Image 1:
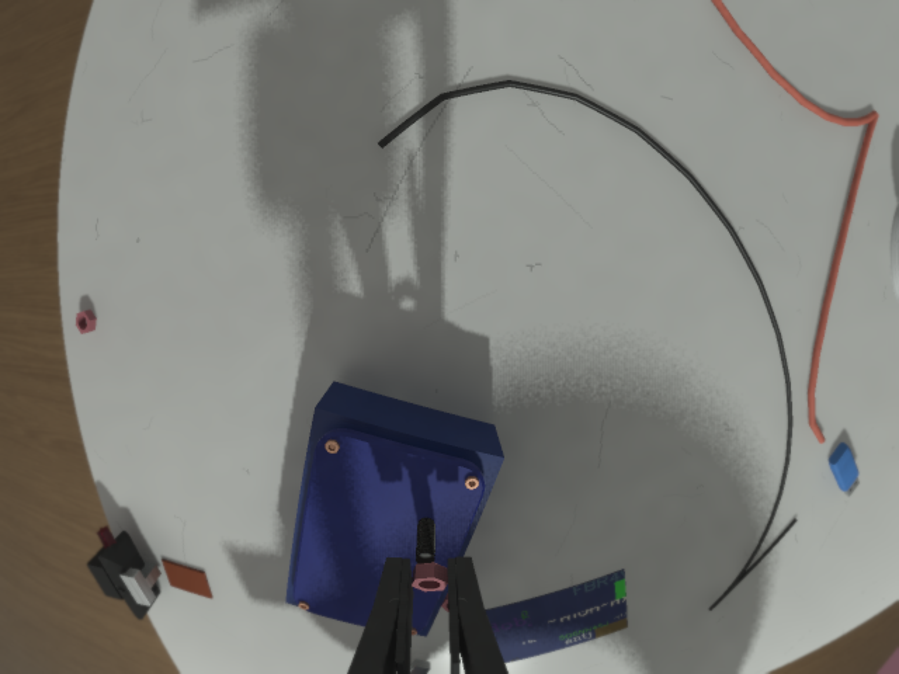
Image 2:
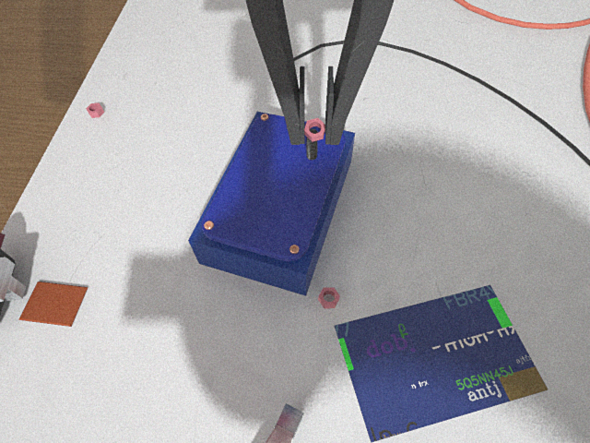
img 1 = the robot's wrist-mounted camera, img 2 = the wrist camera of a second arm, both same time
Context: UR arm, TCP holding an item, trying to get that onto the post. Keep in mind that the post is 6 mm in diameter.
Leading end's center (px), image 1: x=430, y=569
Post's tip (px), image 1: x=425, y=560
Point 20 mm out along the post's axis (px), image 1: x=423, y=609
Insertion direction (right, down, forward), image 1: [-0.03, -0.22, 0.97]
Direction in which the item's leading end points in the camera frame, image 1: [0.01, -0.54, 0.84]
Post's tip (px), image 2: x=312, y=132
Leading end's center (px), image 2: x=315, y=132
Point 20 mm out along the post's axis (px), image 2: x=312, y=102
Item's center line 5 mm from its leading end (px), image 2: x=315, y=127
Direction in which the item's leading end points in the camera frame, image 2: [0.06, 0.22, 0.97]
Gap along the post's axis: 2.3 mm
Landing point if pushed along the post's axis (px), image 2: x=315, y=135
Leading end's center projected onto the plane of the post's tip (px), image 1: x=430, y=564
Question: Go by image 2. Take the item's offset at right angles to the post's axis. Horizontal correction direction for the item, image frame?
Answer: left
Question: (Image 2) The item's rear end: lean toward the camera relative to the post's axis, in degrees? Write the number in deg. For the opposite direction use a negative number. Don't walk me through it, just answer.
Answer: +20
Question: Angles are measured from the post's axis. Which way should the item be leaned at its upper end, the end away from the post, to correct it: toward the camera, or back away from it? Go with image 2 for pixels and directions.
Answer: Back away from it
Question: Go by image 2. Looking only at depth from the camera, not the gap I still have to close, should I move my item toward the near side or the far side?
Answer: Toward the far side.
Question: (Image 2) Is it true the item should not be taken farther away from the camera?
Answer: No
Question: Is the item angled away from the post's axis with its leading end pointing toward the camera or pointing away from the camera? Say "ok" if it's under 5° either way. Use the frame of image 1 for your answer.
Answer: Toward
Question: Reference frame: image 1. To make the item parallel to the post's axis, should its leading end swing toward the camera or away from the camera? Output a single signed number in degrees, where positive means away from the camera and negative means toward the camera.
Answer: +20
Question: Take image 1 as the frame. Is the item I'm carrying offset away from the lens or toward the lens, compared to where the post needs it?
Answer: It's offset away from the lens.
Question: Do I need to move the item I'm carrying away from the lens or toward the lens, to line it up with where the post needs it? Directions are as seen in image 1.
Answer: I need to move it toward the lens.
